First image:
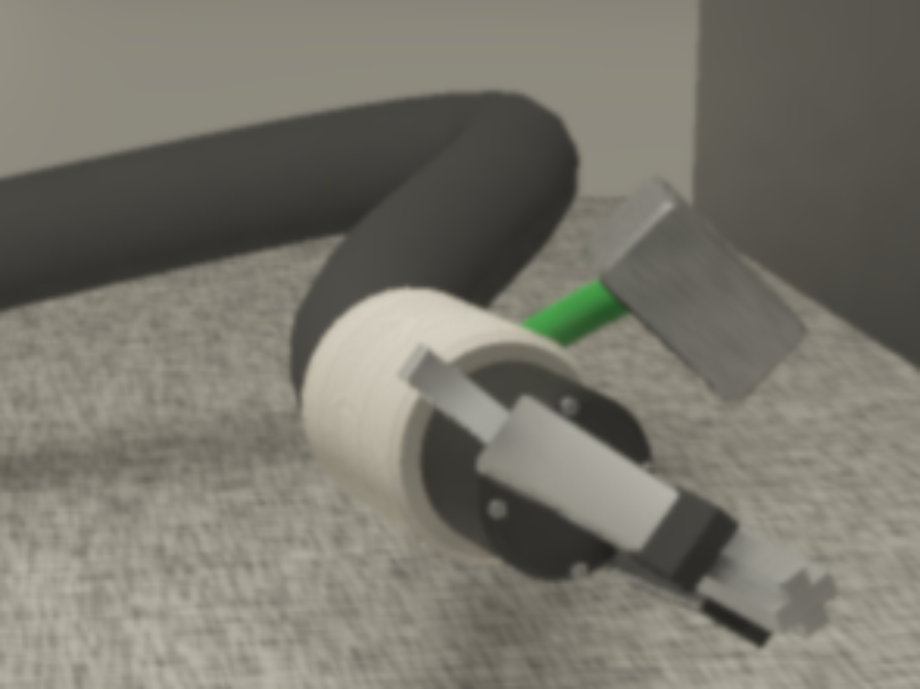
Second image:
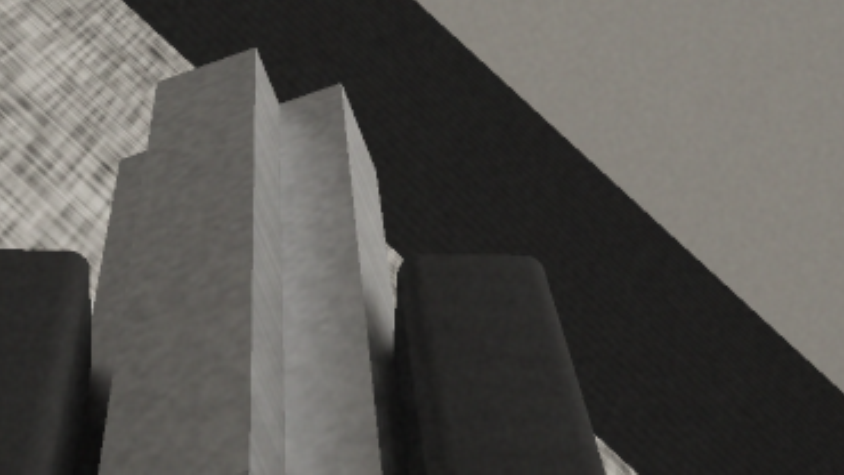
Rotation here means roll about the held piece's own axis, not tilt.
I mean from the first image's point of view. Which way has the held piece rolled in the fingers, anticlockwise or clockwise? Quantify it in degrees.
22° clockwise
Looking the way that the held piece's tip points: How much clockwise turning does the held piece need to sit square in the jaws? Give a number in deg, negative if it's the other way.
22
